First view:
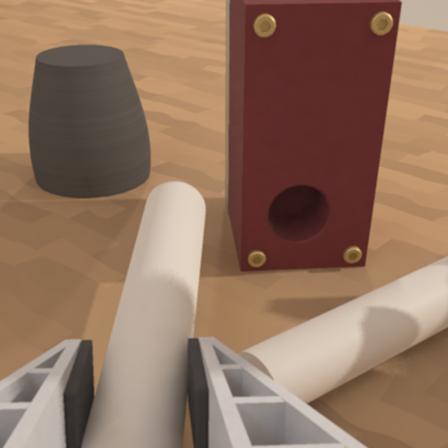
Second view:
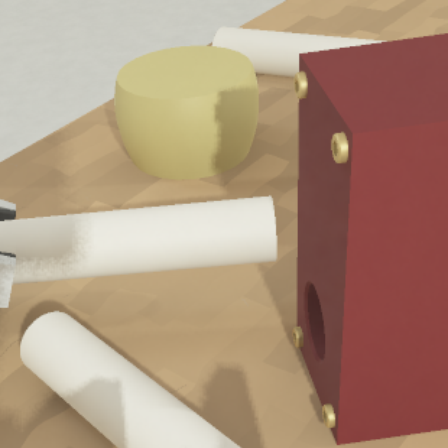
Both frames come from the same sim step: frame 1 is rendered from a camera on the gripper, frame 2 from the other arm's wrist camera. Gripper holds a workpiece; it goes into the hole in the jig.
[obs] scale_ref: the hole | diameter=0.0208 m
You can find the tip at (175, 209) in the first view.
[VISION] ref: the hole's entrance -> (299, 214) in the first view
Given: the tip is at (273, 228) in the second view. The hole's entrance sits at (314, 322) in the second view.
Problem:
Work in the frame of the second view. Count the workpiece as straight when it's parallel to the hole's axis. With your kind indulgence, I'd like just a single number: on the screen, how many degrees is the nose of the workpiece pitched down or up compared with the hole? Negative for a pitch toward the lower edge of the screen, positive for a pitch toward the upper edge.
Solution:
-3.1°
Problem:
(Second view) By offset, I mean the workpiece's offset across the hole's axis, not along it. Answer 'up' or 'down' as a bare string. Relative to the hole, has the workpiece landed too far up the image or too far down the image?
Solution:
up
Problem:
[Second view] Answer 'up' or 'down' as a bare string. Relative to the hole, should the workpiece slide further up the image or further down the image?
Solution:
down
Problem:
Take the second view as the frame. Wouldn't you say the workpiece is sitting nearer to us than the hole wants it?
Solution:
No
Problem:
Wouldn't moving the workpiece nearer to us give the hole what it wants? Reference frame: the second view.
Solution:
Yes
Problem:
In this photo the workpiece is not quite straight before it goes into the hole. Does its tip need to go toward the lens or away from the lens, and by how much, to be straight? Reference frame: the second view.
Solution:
Away from the lens, 5.2°
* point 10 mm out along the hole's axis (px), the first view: (304, 228)
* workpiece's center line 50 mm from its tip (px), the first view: (160, 292)
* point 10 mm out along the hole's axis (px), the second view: (277, 327)
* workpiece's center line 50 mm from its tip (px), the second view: (108, 243)
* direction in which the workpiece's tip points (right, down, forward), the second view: [0.99, -0.08, -0.07]
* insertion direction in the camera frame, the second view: [0.99, -0.14, 0.01]
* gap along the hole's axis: 2.1 mm
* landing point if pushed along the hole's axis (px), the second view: (280, 227)
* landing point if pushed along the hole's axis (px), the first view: (175, 206)
